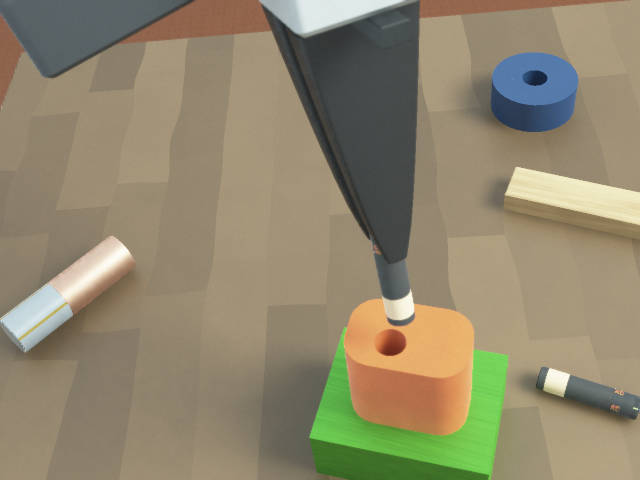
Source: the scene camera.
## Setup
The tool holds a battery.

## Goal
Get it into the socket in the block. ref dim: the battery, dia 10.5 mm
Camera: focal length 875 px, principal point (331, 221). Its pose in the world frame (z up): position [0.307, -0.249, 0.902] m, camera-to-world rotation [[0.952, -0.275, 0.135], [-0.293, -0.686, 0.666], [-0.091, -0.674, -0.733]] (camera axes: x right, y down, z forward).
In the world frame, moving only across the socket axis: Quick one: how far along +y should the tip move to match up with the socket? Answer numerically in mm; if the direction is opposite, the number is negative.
+2.5

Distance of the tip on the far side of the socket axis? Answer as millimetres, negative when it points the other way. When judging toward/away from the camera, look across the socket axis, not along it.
-1.2

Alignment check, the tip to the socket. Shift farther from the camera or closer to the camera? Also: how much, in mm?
farther, 1.2 mm

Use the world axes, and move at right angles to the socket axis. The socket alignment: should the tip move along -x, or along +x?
-x

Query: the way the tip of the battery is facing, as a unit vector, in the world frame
[0.03, -0.25, -0.97]

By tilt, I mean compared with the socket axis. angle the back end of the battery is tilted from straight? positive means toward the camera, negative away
-13.7°

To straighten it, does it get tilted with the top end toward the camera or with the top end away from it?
Top toward

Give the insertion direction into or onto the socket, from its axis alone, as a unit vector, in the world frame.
[0.00, 0.00, -1.00]
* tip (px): (401, 317)
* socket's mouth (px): (390, 342)
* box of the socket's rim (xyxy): [374, 329, 406, 356]
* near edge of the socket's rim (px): (391, 356)
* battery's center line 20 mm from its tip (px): (392, 274)
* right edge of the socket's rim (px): (406, 341)
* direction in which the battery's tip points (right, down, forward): [0.19, 0.82, 0.54]
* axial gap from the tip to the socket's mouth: 17.0 mm
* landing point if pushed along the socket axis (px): (402, 344)
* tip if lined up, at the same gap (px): (388, 315)
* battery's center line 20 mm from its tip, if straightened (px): (399, 283)
